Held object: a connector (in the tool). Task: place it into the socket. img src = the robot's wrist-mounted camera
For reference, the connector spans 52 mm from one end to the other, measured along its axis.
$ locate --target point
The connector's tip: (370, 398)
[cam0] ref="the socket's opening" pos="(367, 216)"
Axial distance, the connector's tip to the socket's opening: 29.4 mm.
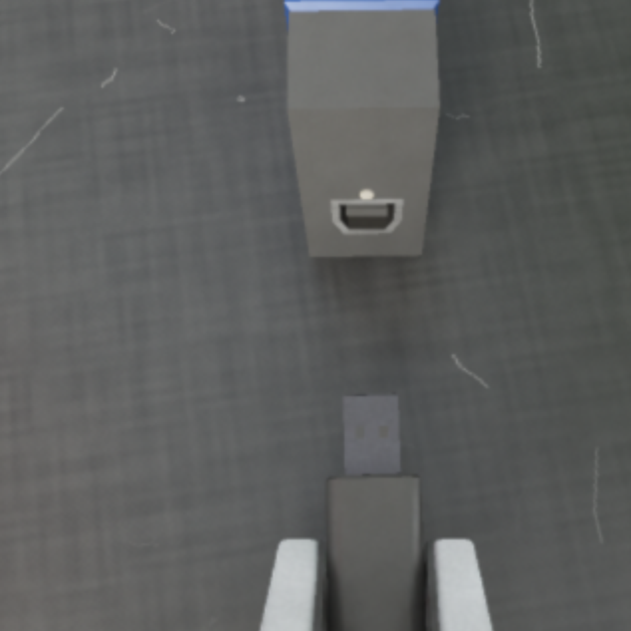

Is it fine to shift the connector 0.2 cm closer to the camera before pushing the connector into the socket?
Not yet. Tilt the connector's rear end 6° closer to the camera, pivoting on its tip. Then make that move, and push it straight in.
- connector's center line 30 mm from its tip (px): (376, 602)
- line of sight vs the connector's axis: 78°
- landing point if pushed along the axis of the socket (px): (367, 223)
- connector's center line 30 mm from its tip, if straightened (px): (374, 602)
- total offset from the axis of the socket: 0.2 cm
